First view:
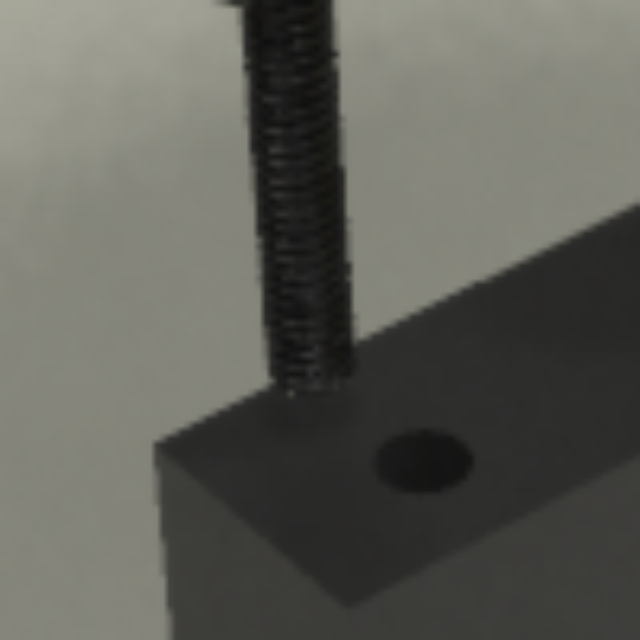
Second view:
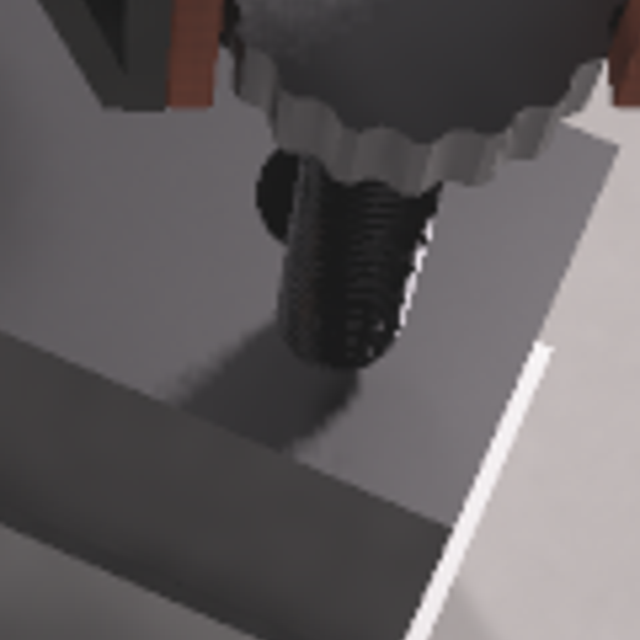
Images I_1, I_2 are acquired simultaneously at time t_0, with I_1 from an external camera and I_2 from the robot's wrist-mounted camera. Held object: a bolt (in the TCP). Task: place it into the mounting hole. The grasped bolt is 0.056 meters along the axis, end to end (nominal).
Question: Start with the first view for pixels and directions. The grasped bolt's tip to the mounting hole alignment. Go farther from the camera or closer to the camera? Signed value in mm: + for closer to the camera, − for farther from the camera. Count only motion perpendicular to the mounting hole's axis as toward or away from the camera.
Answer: 5.0
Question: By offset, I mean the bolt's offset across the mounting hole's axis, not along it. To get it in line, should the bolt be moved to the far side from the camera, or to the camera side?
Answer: To the camera side, 5.0 mm.
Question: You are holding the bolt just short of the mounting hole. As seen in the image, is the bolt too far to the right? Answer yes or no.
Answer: No
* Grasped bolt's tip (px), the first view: (311, 369)
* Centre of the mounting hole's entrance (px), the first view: (423, 461)
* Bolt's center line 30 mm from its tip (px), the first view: (292, 83)
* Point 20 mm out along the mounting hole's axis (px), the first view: (413, 276)
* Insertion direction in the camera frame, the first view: [0.06, 0.84, 0.54]
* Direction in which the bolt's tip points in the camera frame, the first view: [0.06, 0.84, 0.54]
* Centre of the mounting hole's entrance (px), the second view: (322, 195)
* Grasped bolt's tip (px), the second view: (338, 315)
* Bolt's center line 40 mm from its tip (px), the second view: (394, 78)
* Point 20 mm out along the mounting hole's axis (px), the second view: (344, 82)
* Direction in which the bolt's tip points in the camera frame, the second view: [0.00, 0.31, 0.95]
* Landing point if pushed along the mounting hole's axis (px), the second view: (330, 346)
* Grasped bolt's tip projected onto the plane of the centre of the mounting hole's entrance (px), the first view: (316, 431)
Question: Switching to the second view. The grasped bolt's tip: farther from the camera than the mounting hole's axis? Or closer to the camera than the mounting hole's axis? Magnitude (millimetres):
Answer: Closer, 10.0 mm
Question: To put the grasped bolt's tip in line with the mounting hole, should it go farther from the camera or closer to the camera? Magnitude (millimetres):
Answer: Farther, 10.0 mm
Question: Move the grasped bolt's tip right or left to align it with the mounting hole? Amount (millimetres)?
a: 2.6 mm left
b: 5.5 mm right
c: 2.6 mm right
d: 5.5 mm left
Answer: a
